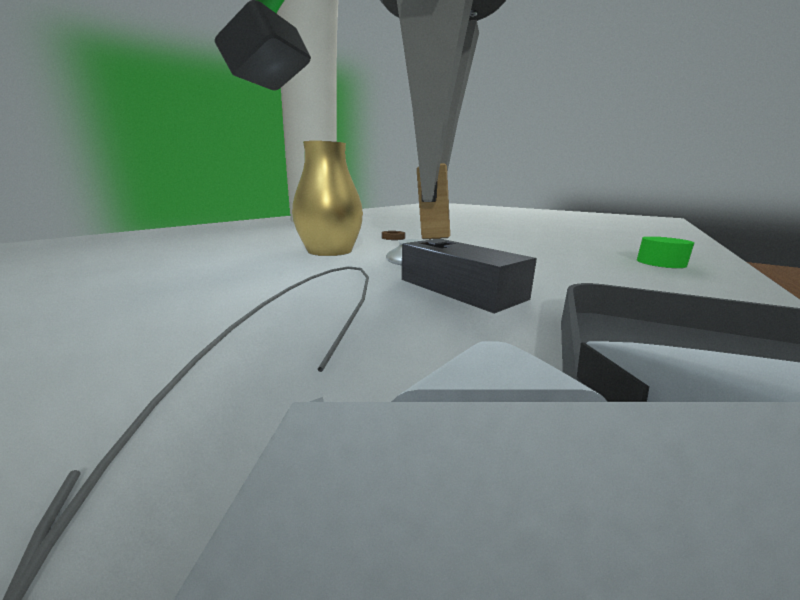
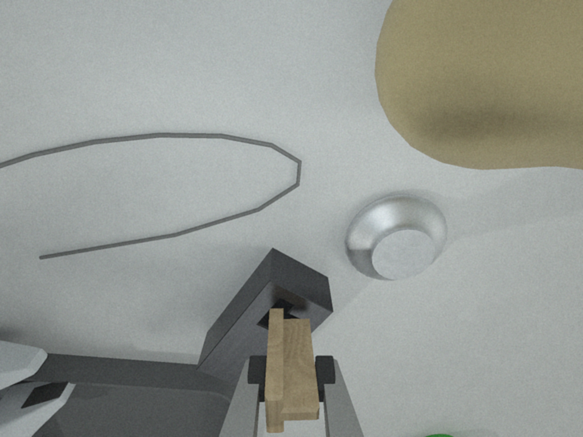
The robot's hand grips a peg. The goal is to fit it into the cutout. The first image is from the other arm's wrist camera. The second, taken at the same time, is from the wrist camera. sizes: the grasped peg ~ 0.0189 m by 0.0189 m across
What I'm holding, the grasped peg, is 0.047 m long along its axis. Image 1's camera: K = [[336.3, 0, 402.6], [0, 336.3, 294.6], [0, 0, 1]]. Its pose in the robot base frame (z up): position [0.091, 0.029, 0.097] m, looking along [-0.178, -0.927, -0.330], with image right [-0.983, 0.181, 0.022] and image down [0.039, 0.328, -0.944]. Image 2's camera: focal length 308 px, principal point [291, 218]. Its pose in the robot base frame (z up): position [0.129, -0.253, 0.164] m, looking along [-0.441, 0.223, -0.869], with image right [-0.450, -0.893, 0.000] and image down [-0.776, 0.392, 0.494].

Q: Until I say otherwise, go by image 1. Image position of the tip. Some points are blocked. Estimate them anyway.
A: [437, 237]

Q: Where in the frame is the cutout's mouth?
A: [441, 244]

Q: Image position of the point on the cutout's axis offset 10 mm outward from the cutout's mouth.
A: [442, 229]

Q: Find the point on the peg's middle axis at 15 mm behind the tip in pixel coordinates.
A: [436, 215]

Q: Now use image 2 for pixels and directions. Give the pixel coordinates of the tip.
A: [289, 322]

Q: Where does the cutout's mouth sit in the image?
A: [286, 320]

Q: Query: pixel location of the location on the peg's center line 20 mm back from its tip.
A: [290, 354]

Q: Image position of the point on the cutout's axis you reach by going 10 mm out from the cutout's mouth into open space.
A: [286, 336]

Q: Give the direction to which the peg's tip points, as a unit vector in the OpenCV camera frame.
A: [-0.03, -0.38, 0.92]

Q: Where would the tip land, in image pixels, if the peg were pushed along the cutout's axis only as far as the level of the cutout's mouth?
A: [289, 316]

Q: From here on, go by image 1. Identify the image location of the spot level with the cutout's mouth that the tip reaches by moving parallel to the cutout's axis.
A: [437, 243]

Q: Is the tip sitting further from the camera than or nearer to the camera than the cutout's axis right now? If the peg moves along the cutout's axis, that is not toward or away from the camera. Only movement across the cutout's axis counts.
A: Further

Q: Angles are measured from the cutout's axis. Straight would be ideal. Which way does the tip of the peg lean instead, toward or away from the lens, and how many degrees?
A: Toward the lens, 3°

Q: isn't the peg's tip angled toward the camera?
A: yes

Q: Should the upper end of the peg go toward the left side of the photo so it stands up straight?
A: No

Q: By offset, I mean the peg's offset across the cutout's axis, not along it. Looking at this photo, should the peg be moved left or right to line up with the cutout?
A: It should be moved right.

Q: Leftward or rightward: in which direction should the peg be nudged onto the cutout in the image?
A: Rightward

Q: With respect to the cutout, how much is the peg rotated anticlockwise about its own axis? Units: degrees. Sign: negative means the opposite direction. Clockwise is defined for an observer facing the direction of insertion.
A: 34

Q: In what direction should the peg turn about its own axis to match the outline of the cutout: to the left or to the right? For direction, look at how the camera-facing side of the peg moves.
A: Left
